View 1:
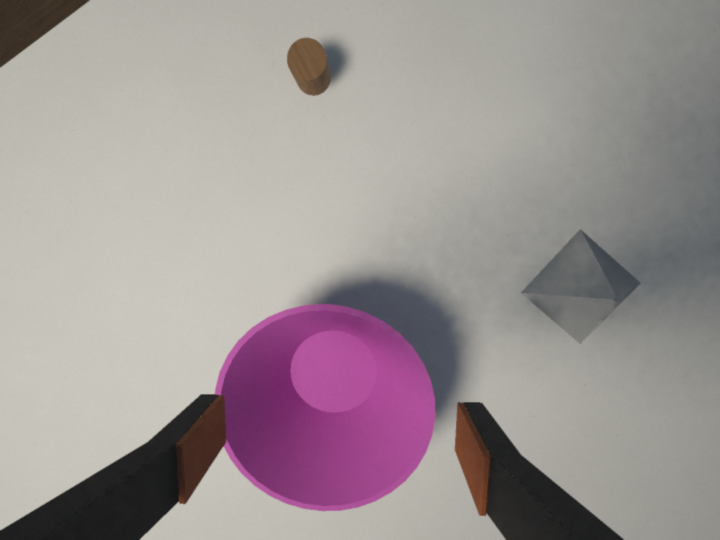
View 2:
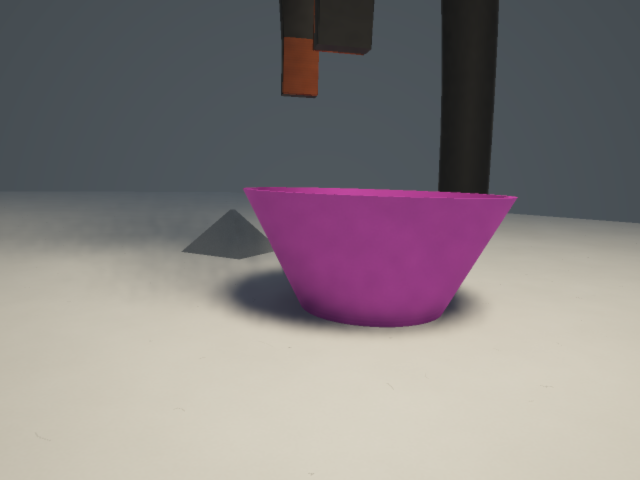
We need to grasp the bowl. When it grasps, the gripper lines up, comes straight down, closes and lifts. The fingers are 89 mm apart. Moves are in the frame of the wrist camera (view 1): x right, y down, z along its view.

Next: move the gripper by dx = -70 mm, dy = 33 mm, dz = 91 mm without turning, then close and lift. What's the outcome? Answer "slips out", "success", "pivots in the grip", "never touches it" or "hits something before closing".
pivots in the grip

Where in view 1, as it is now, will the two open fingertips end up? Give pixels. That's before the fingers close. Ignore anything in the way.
[174, 407] and [308, 411]

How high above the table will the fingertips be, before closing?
23 mm

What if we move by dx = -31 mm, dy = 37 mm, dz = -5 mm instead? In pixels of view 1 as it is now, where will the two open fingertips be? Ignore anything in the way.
[138, 521] and [375, 531]

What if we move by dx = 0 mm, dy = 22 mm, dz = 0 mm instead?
[225, 475] and [455, 483]

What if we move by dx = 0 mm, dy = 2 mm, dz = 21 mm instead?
[244, 402] and [442, 408]

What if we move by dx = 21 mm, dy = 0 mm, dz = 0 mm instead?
[279, 418] and [509, 425]

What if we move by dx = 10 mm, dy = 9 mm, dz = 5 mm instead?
[256, 433] and [477, 441]

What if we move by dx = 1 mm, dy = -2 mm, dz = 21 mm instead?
[246, 393] and [444, 399]

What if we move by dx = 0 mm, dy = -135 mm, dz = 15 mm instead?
[240, 93] and [445, 94]
